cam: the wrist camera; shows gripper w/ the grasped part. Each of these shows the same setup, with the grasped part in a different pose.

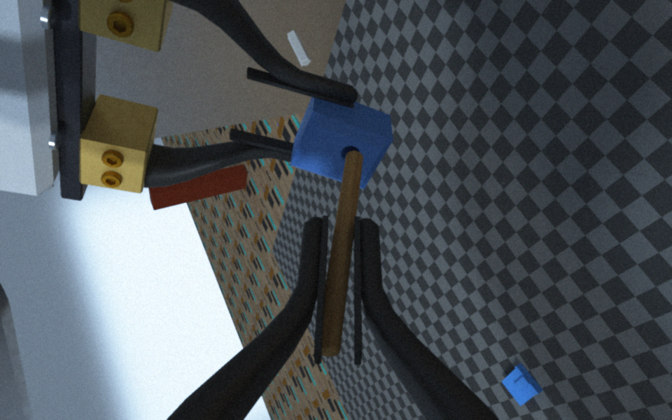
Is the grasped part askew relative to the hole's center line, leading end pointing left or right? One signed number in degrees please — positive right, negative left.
6

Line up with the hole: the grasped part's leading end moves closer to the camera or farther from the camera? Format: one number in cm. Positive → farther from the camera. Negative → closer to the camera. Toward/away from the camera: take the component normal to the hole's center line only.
0.78

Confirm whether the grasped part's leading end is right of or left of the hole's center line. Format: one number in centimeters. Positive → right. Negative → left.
0.11

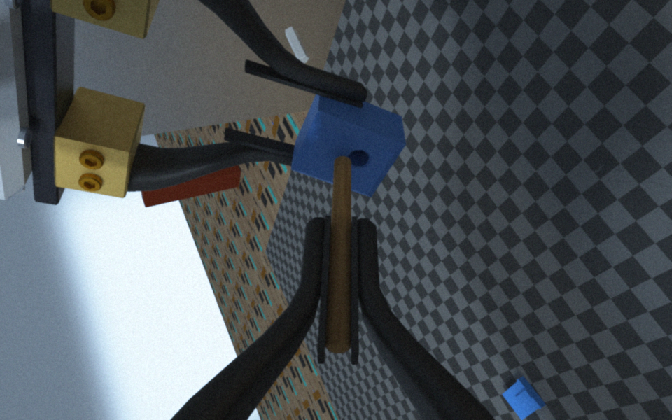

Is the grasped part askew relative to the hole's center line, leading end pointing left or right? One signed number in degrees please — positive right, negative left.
0

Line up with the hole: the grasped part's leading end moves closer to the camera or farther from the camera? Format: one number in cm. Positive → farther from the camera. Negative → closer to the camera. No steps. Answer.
-0.05

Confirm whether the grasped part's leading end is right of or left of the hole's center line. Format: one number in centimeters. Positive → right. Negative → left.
-0.42
